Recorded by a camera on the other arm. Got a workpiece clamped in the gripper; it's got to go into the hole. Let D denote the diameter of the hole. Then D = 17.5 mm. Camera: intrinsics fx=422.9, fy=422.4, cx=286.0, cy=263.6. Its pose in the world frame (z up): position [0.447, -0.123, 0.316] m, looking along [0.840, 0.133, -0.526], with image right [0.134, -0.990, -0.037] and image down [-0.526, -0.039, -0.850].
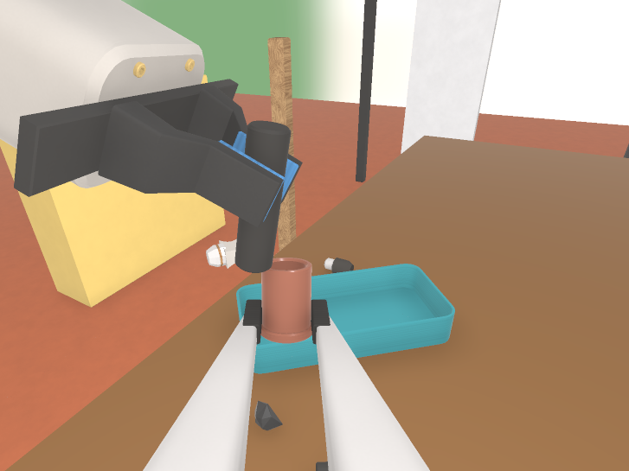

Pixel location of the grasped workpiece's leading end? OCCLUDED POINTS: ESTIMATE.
(253, 264)

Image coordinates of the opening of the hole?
(286, 263)

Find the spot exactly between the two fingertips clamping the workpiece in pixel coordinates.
(281, 193)

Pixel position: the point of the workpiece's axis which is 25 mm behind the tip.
(259, 211)

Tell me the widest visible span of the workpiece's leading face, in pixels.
32

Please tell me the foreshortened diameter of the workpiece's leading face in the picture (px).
16

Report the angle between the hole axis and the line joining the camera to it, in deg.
74

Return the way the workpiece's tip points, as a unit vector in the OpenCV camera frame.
[-0.14, 0.85, 0.50]

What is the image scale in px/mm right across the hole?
2.2

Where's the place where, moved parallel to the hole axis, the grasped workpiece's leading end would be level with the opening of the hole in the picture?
(253, 269)

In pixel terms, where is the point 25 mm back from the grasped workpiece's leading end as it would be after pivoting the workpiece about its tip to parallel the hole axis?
(251, 206)

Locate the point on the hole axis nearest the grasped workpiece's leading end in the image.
(286, 259)

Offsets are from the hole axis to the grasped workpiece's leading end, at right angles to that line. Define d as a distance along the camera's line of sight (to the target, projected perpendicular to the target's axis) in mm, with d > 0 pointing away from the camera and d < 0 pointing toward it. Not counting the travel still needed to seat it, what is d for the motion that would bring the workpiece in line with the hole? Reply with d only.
7.4

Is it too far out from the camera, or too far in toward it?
Too far in toward the camera, 7.4 mm.

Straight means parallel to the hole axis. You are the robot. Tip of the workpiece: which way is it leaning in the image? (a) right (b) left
b

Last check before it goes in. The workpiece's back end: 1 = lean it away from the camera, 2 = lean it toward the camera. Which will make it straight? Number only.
1

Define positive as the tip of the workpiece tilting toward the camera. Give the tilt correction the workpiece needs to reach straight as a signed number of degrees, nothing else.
14

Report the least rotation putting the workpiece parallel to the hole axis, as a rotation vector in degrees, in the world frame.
[-10, 13, 3]

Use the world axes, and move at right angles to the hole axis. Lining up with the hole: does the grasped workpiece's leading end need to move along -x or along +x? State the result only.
+x

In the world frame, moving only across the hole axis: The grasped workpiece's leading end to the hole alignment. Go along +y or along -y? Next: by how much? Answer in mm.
13.1 mm -y

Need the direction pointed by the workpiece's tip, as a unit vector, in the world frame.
[-0.05, 0.17, -0.98]
